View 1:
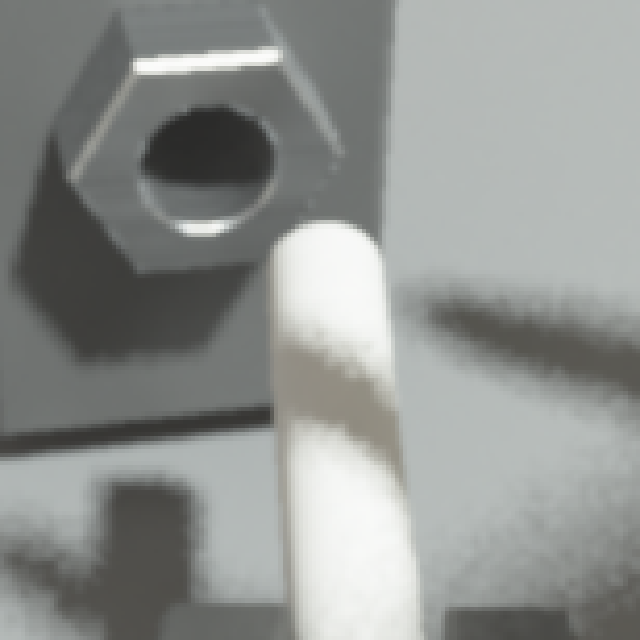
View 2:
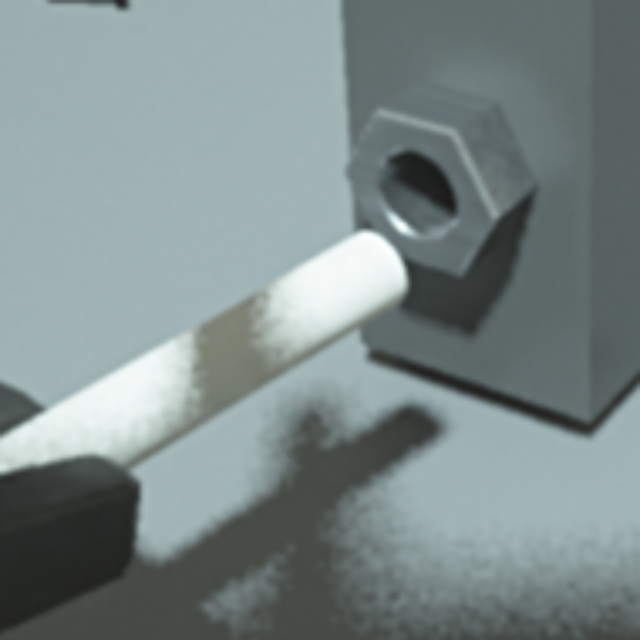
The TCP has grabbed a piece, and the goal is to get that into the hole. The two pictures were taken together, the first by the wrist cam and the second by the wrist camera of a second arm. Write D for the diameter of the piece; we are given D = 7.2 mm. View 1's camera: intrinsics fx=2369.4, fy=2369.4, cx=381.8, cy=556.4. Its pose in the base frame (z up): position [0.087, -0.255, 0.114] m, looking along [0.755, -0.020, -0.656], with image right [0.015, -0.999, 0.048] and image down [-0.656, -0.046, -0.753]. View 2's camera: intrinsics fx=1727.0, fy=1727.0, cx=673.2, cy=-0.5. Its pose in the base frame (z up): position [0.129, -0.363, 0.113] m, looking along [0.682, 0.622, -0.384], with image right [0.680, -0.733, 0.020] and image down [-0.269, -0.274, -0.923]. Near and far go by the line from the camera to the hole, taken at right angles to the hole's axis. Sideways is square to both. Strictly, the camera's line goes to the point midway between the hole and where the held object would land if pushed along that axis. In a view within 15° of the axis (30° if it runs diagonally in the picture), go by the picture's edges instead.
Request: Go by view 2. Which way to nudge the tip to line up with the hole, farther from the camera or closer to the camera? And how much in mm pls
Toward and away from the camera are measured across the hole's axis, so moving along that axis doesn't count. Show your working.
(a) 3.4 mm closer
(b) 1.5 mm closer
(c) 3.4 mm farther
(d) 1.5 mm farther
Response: View 2: tip at (377, 269), hole at (416, 194)
View 1: tip at (324, 271), hole at (208, 168)
Let g be the gap along the axis, d the offset away from view 2's camera, and s the offset downward in view 2
s ≈ 3.5 mm
In view 2 it looks 6.6 mm out along the axis: 0.71 g + 0.7 d - 0.01 s = 6.6
In view 1 it looks 4.6 mm across the axis (right is positive): -0.9 d + 0.44 s = 4.6
Solving: g = 12.7 mm, d = -3.4 mm
=> c
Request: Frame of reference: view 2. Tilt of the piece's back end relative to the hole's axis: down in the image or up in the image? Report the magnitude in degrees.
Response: up, 5 degrees
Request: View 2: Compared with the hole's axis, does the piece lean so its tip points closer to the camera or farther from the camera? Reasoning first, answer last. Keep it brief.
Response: Tip at (377, 269)
30 mm back along its center line: (93, 438)
If it were straight, that would be at (137, 449)
The difference has a component of 35.4 px farther from the camera
At about 7.58 px/mm, that's 35.4 / 7.58 = 4.7 mm
Its back end leans asin(4.7 / 30) = 9° that way, so its tip points closer to the camera
=> closer
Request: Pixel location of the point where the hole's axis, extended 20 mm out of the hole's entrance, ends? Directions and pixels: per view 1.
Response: (272, 345)
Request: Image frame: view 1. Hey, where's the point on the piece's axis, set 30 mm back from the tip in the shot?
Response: (352, 609)
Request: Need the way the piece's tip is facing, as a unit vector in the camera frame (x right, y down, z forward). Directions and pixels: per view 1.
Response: [-0.07, -0.69, 0.72]
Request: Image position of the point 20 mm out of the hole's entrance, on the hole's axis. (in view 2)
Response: (282, 290)
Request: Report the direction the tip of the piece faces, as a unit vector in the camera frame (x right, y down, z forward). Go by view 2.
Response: [0.62, -0.33, 0.72]
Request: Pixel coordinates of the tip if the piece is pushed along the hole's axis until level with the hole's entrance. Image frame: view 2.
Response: (458, 208)
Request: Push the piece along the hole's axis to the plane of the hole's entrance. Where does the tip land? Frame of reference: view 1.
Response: (281, 164)
